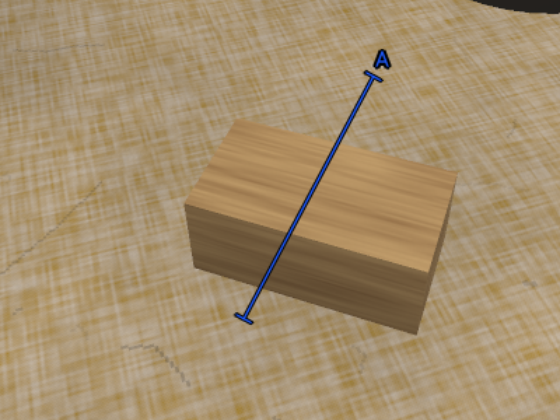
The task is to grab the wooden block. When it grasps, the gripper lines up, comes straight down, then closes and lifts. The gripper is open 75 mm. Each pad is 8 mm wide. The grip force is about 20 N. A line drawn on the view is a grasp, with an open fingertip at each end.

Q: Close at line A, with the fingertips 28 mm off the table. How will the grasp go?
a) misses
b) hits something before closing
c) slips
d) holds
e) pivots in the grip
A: a
